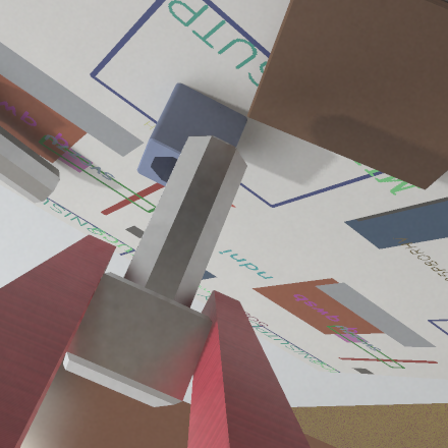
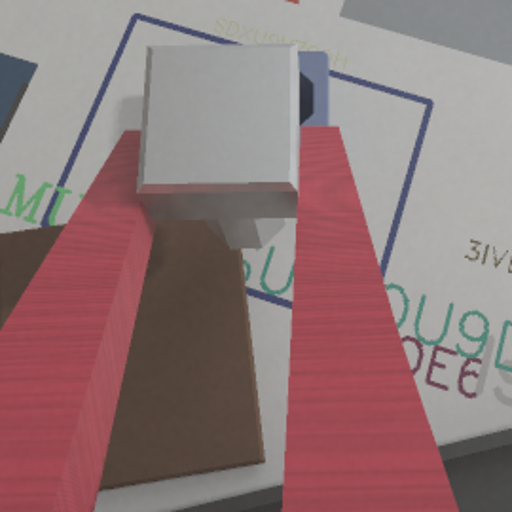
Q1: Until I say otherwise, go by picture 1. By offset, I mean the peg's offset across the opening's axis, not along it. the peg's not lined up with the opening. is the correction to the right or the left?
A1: to the left

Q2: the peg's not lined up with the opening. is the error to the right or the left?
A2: to the right

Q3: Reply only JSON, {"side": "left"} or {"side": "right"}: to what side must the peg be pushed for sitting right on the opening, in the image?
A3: {"side": "left"}

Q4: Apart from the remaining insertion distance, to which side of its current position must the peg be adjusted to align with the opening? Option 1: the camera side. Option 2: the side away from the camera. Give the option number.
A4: 2
